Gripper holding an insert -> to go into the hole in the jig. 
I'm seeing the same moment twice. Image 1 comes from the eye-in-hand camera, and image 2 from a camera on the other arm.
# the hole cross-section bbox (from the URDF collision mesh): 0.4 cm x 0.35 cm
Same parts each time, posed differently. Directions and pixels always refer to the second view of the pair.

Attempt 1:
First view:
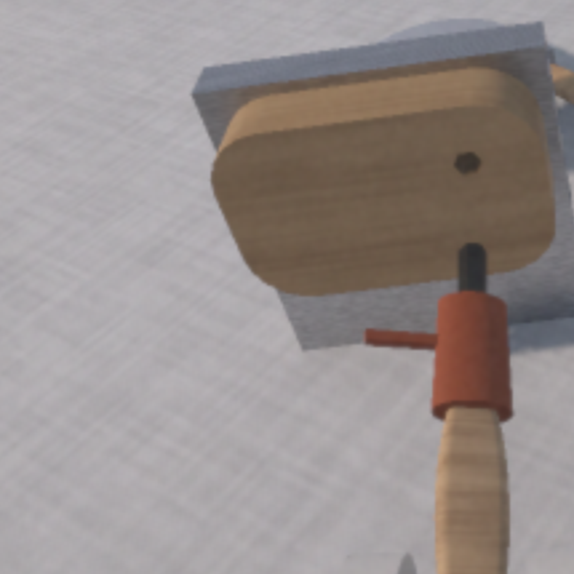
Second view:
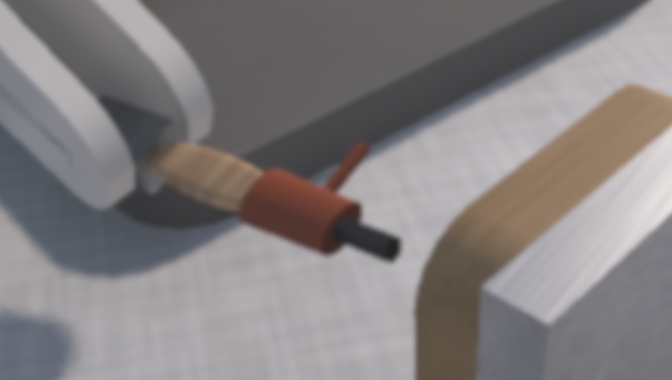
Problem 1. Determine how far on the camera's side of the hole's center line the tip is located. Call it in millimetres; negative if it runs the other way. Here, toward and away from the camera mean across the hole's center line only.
-4
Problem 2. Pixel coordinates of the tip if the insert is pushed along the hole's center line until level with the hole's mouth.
[473, 295]
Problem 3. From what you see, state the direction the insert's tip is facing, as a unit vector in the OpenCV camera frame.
[0.68, 0.29, -0.67]

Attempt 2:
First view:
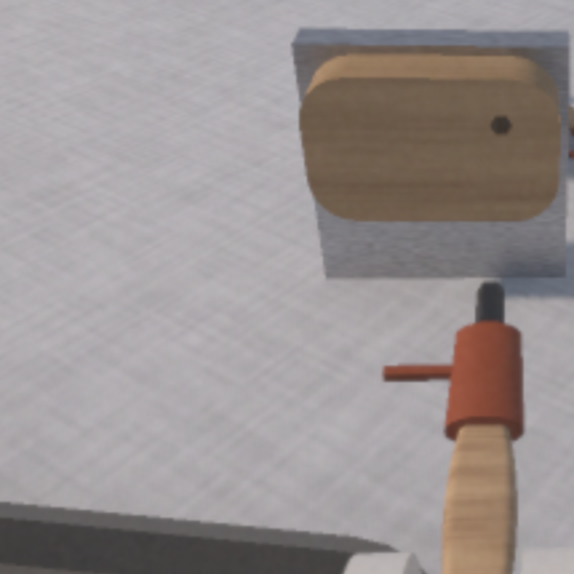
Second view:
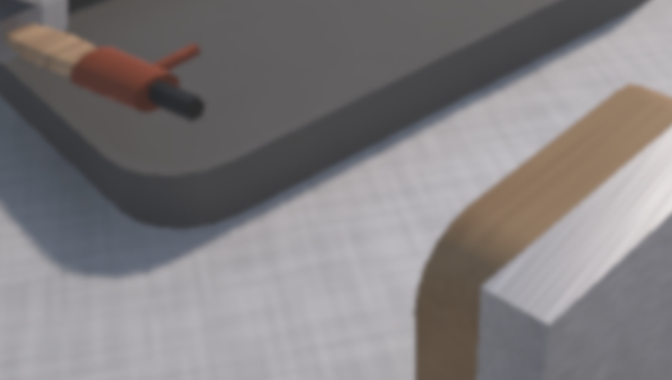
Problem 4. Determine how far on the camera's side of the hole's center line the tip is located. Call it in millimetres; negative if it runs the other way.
0
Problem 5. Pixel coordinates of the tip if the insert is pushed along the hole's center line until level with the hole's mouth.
[475, 260]
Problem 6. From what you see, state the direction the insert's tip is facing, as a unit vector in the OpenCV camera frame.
[0.69, 0.34, -0.63]

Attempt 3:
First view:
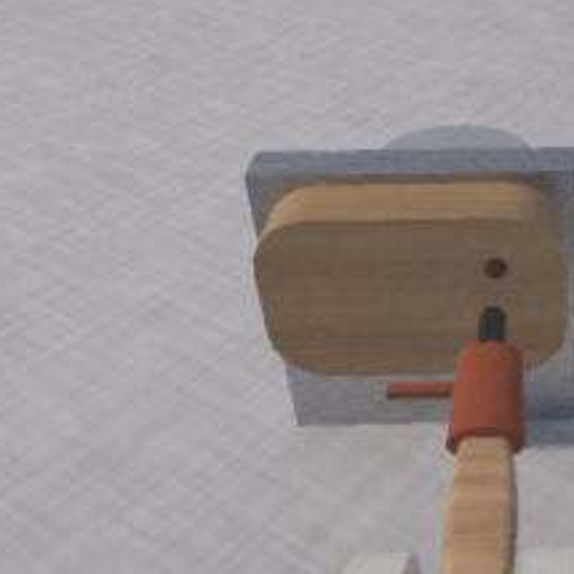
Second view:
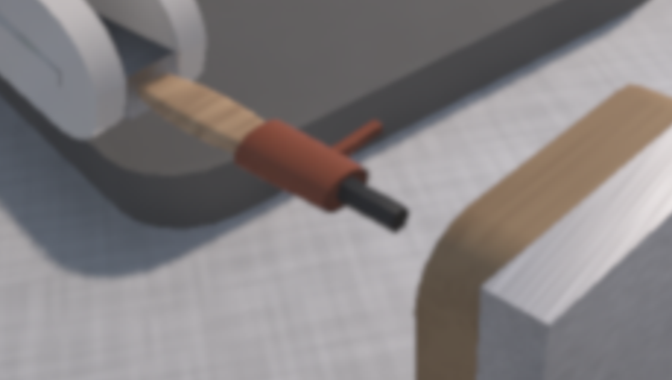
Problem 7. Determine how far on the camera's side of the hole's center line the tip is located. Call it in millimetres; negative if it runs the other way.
0
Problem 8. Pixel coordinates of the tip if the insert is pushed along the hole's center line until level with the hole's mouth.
[475, 260]
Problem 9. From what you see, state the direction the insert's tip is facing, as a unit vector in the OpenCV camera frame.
[0.70, 0.42, -0.58]

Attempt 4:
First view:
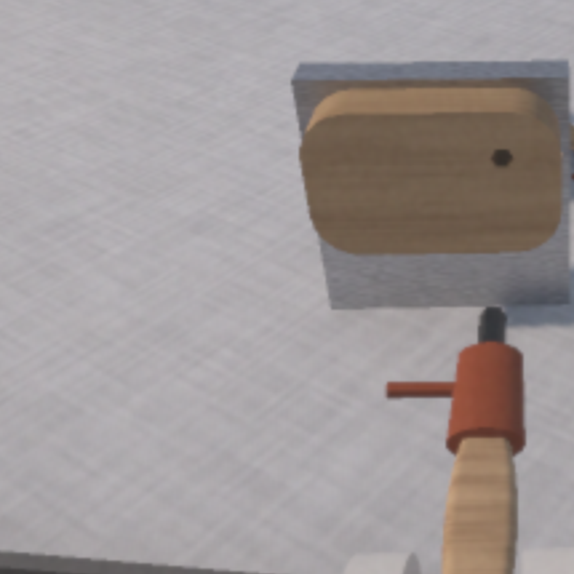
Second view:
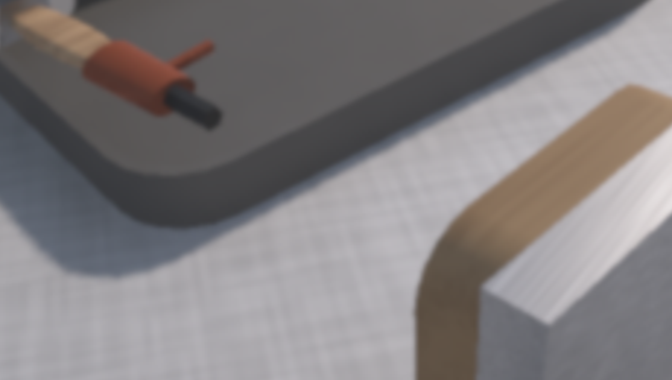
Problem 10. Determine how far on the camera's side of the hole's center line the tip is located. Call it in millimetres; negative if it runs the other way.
0
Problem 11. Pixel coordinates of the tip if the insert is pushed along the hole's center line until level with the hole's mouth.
[475, 260]
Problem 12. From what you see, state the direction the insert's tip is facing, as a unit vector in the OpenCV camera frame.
[0.70, 0.42, -0.58]
